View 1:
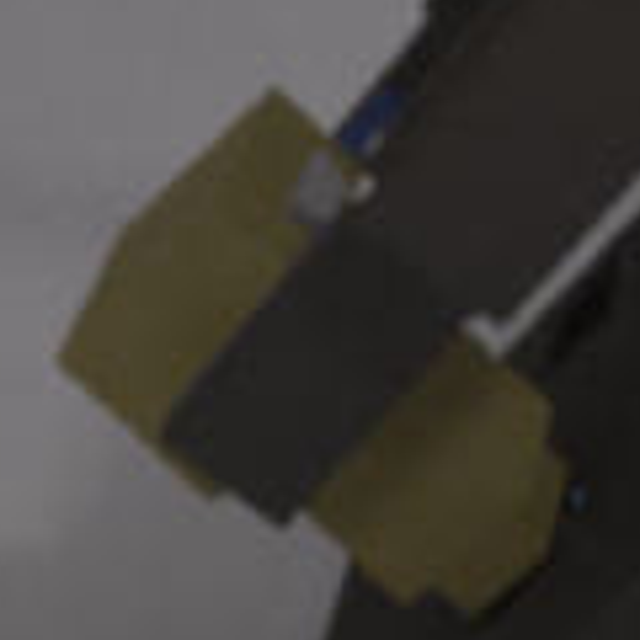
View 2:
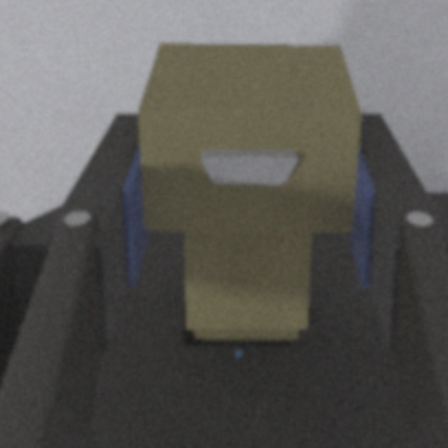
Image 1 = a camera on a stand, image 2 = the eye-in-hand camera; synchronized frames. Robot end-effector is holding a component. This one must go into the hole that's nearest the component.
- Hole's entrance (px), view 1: [525, 551]
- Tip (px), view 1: [522, 543]
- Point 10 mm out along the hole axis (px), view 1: [476, 512]
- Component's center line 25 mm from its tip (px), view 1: [406, 438]
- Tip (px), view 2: [246, 315]
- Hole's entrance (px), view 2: [239, 318]
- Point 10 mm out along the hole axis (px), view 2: [239, 288]
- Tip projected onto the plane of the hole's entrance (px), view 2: [246, 317]
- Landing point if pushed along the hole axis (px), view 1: [526, 546]

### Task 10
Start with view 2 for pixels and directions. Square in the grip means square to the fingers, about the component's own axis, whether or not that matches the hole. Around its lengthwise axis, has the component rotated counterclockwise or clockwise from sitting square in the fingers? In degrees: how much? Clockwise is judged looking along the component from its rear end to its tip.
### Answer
0°

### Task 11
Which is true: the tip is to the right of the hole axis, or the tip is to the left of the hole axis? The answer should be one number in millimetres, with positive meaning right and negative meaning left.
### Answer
+2.1

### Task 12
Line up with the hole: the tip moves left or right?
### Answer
Left

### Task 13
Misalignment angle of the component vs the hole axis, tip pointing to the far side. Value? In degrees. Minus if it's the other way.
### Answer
+4

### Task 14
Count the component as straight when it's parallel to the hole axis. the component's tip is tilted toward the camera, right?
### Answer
no
